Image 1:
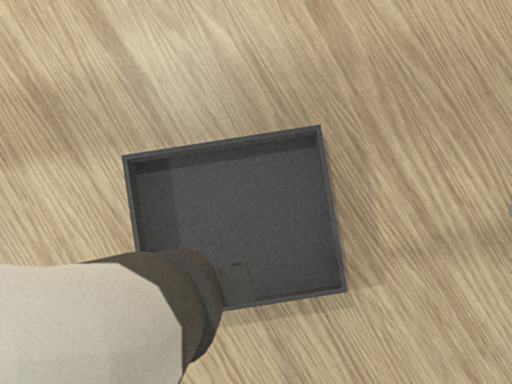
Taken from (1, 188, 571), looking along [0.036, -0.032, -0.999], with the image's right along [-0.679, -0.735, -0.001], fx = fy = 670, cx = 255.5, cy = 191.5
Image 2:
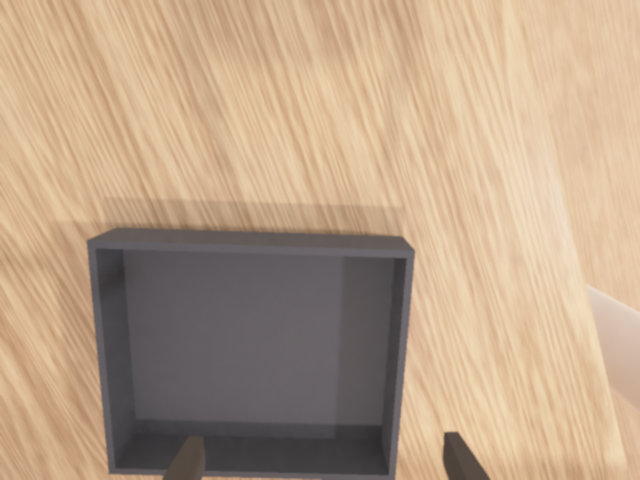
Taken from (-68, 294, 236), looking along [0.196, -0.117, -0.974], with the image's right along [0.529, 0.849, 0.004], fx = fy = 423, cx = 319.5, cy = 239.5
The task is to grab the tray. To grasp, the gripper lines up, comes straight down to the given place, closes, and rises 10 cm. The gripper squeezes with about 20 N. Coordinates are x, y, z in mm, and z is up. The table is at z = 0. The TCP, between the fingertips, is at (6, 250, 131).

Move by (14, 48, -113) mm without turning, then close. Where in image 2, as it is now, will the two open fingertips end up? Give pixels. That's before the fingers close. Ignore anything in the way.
(345, 279) and (473, 277)

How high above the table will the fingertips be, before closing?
19 mm

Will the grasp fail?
No.
